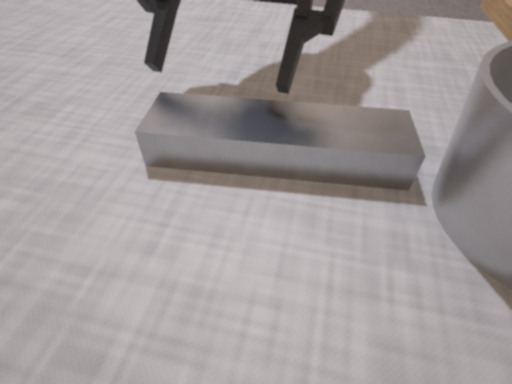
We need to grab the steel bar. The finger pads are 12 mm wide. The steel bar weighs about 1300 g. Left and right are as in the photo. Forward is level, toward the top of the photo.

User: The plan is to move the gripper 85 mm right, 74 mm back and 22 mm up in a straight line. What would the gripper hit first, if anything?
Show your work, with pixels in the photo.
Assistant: Path of the gripper's tip: [214, 78] to [407, 116]
Height above the table: 36 mm to 58 mm
After 83 mm, a finger hits the pan at [485, 55].
Answer: The pan
